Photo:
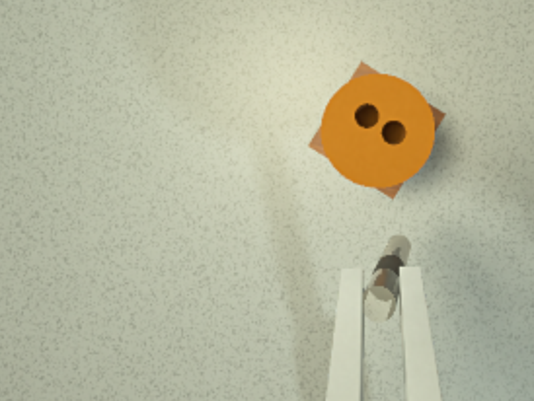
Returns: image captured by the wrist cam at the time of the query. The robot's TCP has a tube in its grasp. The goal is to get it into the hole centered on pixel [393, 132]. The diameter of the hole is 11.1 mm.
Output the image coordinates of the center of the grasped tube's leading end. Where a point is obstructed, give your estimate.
x=399, y=246

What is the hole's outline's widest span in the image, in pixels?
25 px

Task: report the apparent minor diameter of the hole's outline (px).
24 px

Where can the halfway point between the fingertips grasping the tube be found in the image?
x=381, y=285

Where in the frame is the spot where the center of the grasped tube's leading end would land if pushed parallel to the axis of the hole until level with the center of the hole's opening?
x=396, y=232

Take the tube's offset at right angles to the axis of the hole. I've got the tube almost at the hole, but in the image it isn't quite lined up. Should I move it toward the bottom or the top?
top

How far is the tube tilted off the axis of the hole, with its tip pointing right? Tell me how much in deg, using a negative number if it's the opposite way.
8

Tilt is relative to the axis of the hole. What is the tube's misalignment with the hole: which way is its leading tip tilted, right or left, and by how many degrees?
Right, 8 degrees
